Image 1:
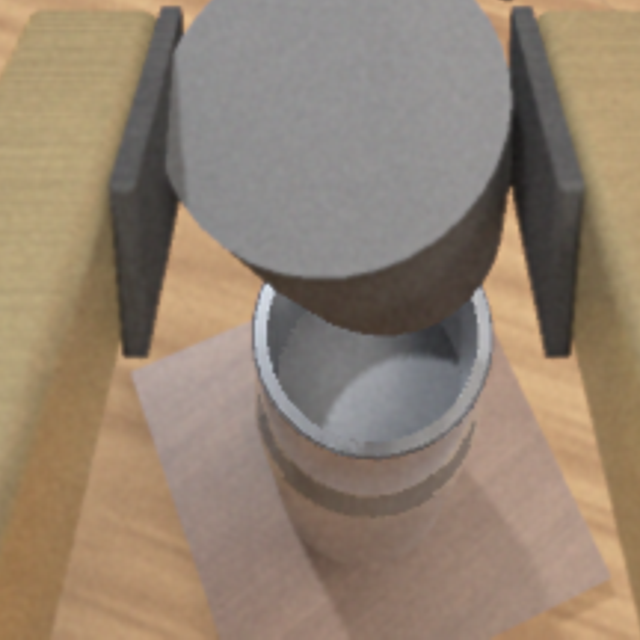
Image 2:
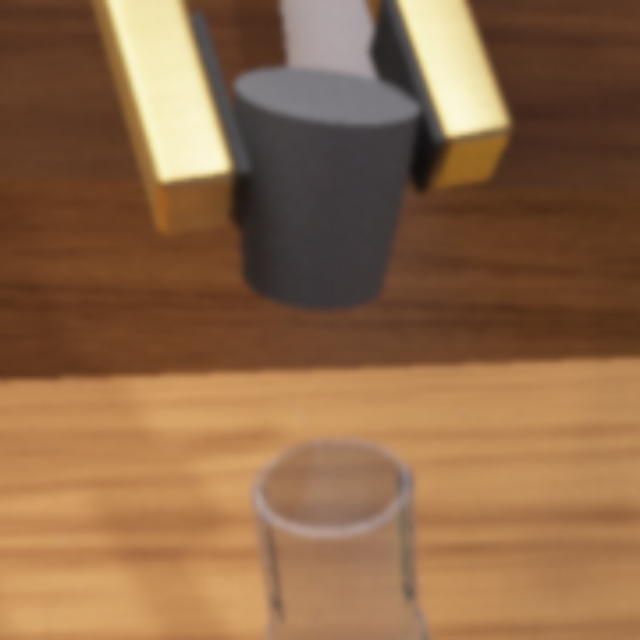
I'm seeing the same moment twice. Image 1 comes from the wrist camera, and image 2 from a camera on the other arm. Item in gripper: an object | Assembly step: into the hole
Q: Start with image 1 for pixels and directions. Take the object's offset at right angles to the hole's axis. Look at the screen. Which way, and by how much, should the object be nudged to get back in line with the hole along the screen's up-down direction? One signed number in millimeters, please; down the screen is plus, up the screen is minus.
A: +0.8 mm
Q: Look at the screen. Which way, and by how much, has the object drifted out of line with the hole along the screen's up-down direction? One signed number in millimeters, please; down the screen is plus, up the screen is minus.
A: -0.8 mm
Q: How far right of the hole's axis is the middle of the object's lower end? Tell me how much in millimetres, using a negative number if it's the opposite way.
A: 0.5
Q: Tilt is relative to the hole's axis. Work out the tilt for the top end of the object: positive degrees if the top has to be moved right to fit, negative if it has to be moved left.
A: +10°
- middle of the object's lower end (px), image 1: (385,215)
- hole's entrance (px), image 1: (372,330)
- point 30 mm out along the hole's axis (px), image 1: (378,252)
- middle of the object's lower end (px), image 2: (313,279)
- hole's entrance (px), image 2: (332,483)
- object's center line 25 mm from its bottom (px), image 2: (327,109)
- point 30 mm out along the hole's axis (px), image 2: (319,327)
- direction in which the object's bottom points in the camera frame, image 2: [-0.14, 0.82, 0.55]
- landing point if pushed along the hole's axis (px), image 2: (331,486)
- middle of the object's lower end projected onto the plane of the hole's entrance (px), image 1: (376,322)
